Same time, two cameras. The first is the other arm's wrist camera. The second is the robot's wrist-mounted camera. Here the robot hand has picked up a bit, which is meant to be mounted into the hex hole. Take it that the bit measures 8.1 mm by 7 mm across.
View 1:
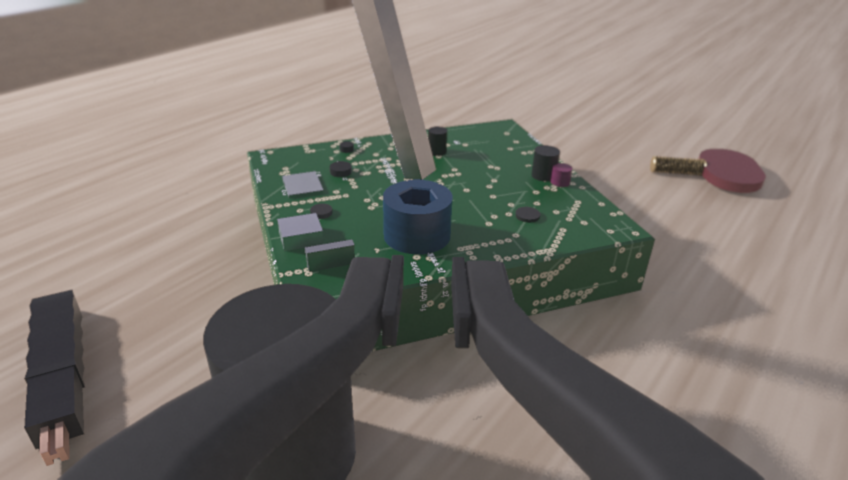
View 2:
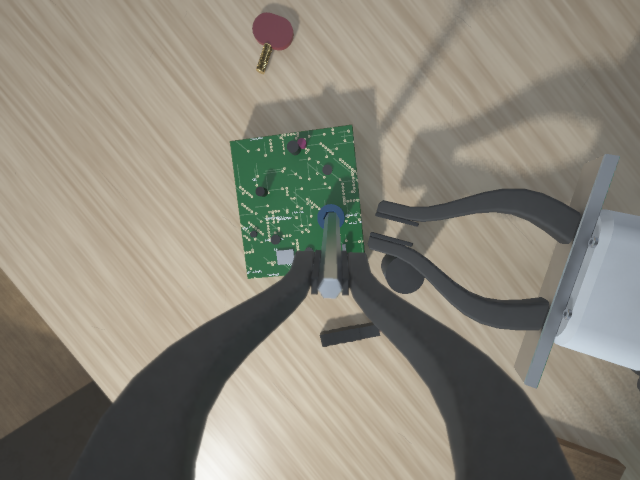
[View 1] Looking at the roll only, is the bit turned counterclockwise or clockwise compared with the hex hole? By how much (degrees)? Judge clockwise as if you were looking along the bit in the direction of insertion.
clockwise, 8 degrees
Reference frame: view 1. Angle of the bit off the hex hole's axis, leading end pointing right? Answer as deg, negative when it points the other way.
14
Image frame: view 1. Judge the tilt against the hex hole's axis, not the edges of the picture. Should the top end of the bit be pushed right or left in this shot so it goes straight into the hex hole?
Right.
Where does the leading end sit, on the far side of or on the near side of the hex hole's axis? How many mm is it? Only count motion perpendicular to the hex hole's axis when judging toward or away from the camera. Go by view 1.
near side, 1 mm
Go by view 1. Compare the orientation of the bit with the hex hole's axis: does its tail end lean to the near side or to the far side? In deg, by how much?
near side, 7 degrees
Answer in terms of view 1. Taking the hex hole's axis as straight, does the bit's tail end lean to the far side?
no
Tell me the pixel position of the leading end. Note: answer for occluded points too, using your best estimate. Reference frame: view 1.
(419, 171)
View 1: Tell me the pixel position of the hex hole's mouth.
(417, 196)
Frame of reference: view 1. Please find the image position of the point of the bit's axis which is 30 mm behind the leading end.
(383, 42)
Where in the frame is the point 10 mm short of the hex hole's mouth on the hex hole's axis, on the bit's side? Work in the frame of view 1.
(418, 156)
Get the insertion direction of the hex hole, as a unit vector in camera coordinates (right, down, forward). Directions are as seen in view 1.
[-0.02, 0.83, 0.55]
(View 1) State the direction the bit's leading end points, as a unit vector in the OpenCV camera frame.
[0.22, 0.74, 0.64]
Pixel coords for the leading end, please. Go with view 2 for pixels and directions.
(332, 218)
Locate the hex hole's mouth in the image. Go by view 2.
(330, 217)
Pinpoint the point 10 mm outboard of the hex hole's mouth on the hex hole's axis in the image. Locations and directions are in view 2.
(329, 218)
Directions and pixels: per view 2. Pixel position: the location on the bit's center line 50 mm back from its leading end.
(331, 251)
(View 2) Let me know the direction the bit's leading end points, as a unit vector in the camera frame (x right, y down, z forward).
[0.02, -0.35, 0.94]
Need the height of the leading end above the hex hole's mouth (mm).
7 mm
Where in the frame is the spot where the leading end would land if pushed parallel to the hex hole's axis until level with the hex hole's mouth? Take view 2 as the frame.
(333, 218)
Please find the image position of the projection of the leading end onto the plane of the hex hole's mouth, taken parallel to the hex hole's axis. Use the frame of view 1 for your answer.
(418, 199)
